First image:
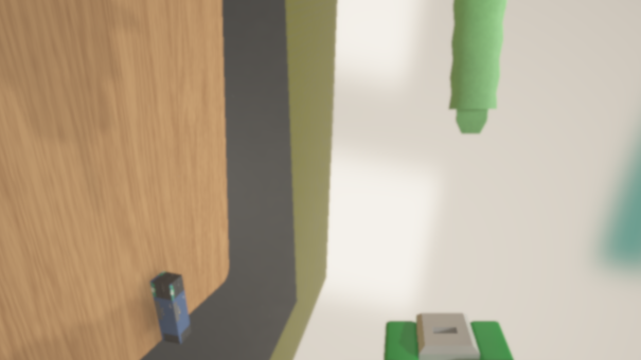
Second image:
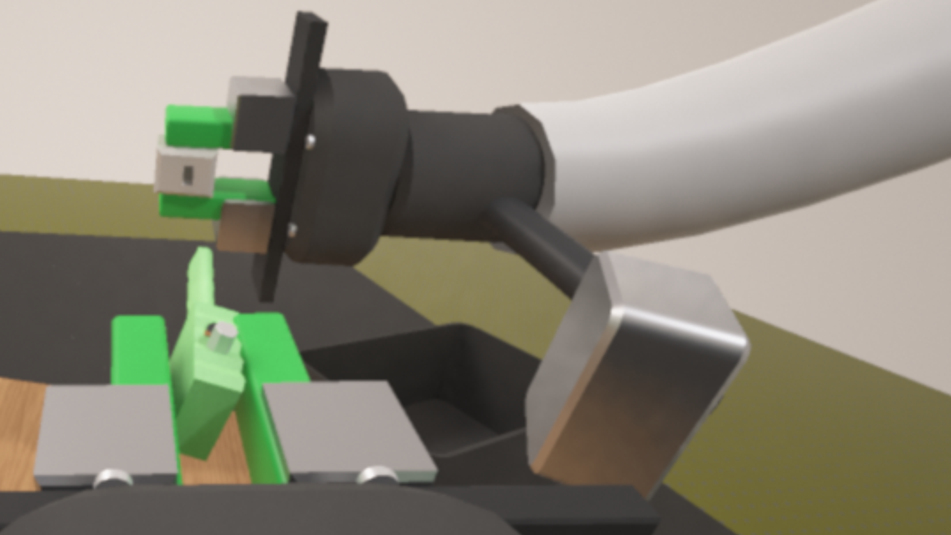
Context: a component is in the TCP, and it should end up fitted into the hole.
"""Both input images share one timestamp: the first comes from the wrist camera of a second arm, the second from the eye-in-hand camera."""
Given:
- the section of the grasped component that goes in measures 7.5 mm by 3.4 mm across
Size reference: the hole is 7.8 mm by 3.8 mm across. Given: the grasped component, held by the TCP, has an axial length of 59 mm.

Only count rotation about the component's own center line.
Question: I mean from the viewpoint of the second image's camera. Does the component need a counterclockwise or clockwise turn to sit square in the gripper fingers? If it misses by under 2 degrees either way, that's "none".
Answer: Counterclockwise
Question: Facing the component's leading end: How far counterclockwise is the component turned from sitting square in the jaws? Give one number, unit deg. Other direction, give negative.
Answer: 16
